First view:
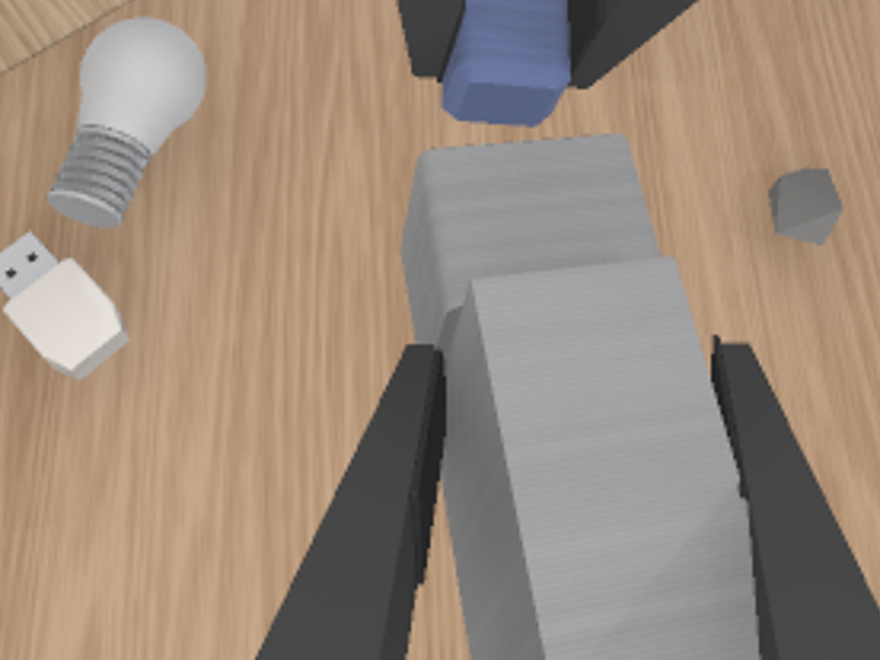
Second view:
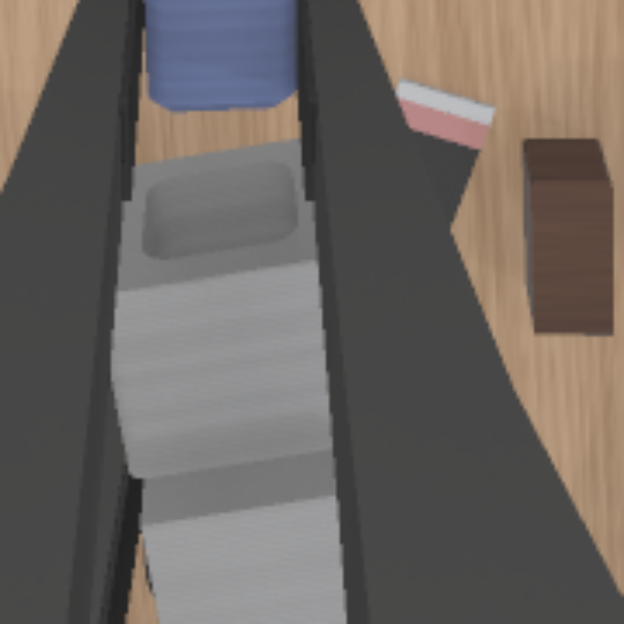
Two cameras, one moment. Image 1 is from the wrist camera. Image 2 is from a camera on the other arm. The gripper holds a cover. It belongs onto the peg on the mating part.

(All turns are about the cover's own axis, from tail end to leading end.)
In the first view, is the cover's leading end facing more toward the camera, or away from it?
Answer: Away

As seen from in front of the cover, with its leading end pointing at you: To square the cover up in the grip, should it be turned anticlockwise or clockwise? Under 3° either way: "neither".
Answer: Clockwise

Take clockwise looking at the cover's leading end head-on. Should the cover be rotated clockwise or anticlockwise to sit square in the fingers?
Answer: Clockwise
